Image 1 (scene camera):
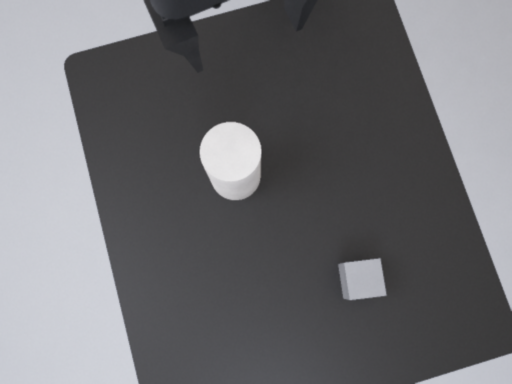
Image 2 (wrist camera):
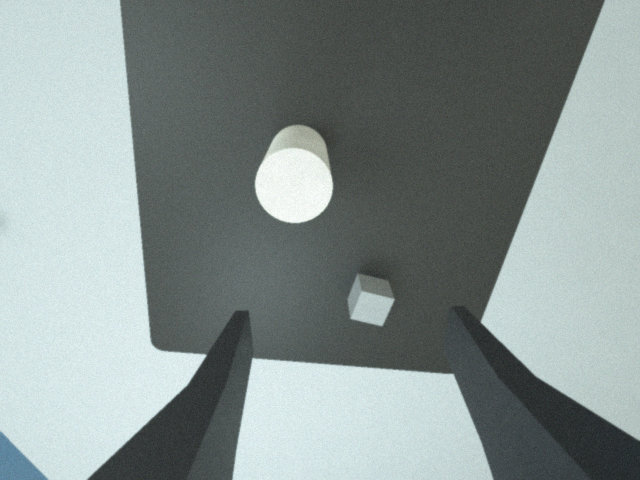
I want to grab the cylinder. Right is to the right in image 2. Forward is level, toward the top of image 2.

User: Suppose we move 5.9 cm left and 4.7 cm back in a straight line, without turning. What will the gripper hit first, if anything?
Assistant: Nothing
